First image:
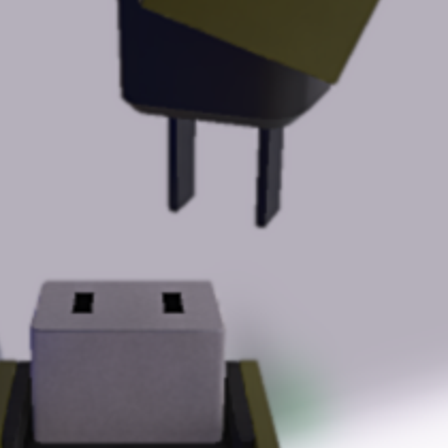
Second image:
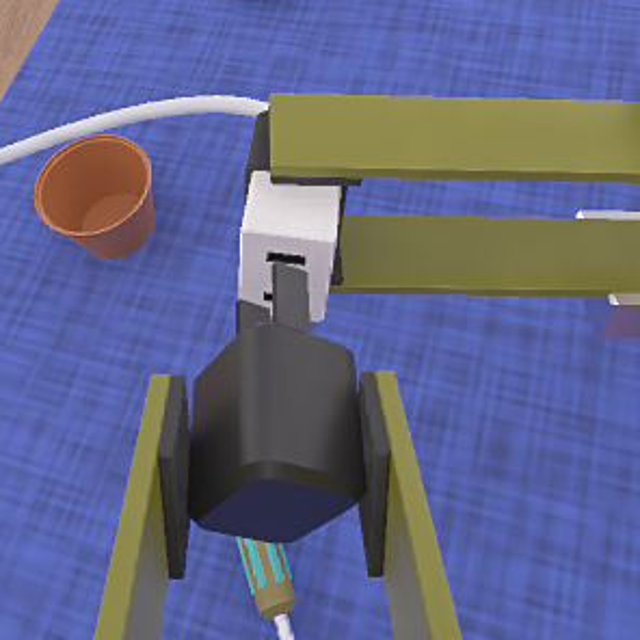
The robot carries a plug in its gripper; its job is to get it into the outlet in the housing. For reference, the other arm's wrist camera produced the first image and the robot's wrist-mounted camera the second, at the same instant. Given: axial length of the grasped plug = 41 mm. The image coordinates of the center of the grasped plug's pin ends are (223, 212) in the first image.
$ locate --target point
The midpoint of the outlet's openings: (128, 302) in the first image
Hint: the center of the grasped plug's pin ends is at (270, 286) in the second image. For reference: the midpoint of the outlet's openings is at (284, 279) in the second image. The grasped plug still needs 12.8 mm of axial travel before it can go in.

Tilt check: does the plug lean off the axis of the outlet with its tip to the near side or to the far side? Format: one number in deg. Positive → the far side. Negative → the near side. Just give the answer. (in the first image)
8
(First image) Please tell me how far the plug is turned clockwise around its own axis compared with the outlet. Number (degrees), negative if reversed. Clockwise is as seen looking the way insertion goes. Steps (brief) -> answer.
Across its tip, its midline runs from (177, 204) to (272, 221)
Matched to the outlet, that would run from (172, 214) to (274, 211)
So it's rolled about 28° clockwise
Answer: 28
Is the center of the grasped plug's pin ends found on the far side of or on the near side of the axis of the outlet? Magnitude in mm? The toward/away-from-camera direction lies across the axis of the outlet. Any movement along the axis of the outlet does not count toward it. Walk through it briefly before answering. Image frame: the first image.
The first image: tip at (223, 212), outlet at (128, 302)
The second image: tip at (270, 286), outlet at (284, 279)
Let g be the gap along the axis, d the offset away from the first image's camera, and s the offset to the right in the first image
s ≈ 13.2 mm
In the first image it looks 12.5 mm out along the axis: 0.92 g + 0.39 d - 0.03 s = 12.5
In the second image it looks -2.1 mm across the axis (right is positive): -1.0 d + 0.04 s = -2.1
Solving: g = 12.9 mm, d = 2.6 mm
Answer: Far side, 2.6 mm
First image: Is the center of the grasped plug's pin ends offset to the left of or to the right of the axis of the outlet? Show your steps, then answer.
Tip at (223, 212), outlet at (128, 302)
Gap along the axis ≈ 12.8 mm
Pushed straight in, it lands at (220, 297)
Its miss has a component of 92.5 px right
Scale that way ≈ 6.99 px/mm
Offset = 92.5 / 6.99 = 13.2 mm
Answer: Right
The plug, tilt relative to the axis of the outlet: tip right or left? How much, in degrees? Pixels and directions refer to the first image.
Right, 1 deg
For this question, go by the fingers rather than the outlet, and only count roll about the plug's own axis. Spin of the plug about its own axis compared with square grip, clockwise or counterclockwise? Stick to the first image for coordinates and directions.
Clockwise
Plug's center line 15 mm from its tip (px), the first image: (225, 109)
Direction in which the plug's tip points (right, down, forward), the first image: [0.03, 0.91, 0.41]
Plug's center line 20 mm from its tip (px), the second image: (272, 386)
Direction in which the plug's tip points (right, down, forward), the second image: [0.00, -0.75, 0.66]
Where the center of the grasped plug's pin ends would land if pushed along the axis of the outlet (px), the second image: (279, 233)
